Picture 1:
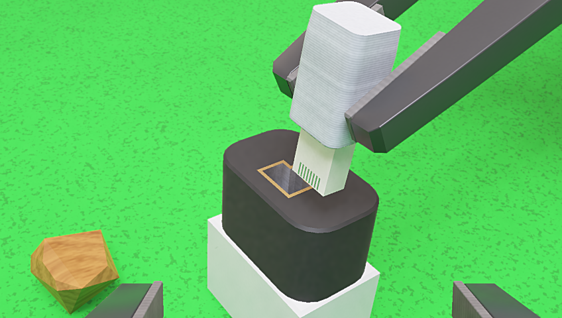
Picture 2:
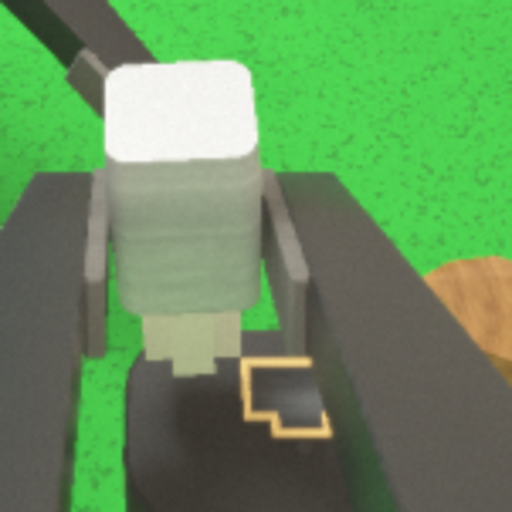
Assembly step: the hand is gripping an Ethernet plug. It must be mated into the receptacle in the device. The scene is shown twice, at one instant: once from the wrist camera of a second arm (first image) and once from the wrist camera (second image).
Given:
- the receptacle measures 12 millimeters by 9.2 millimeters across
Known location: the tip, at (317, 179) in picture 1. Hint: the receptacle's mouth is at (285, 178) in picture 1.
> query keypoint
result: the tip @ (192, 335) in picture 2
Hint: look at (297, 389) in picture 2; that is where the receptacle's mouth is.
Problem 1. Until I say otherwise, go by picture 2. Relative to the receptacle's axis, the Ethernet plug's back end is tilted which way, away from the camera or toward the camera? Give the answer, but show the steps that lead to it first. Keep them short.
If it were straight, the Ethernet plug would be seen about 37° from end-on
It's seen about 32° from end-on
Its back end leans 37 - 32 = 5° toward the camera, so its tip points away from the camera
So: Toward
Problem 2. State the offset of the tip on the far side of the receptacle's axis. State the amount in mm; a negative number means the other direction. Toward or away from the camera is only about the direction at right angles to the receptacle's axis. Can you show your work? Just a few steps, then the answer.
Picture 2: tip at (192, 335), receptacle at (297, 389)
Picture 1: tip at (317, 179), receptacle at (285, 178)
Let g be the gap along the axis, d the offset away from picture 2's camera, and s the offset to the right in picture 2
s ≈ -13.5 mm
In picture 2 it looks 4.4 mm out along the axis: 0.58 g + 0.81 d + 0.06 s = 4.4
In picture 1 it looks 0.4 mm out along the axis: 0.8 g - 0.34 d + 0.49 s = 0.4
Solving: g = 8.8 mm, d = 0.1 mm
So: +0.1
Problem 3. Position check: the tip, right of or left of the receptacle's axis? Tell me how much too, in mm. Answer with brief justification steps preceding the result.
Tip at (192, 335), receptacle at (297, 389)
Gap along the axis ≈ 8.8 mm
Pushed straight in, it lands at (192, 379)
Its miss has a component of 105.5 px left
Scale that way ≈ 7.85 px/mm
Offset = 105.5 / 7.85 = 13.4 mm
So: Left, 13.4 mm
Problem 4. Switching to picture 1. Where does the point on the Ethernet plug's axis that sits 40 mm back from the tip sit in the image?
(355, 23)
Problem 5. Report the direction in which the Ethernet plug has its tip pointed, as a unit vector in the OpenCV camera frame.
[-0.16, 0.82, 0.55]
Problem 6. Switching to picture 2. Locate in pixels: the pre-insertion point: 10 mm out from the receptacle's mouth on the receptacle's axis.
(301, 339)
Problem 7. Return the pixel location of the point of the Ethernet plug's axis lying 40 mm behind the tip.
(179, 118)
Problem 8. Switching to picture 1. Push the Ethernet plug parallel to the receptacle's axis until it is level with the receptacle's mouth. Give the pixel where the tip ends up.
(313, 208)
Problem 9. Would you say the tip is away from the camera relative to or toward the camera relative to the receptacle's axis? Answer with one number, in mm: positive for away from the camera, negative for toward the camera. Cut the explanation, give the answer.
-10.9
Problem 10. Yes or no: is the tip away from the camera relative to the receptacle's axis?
No
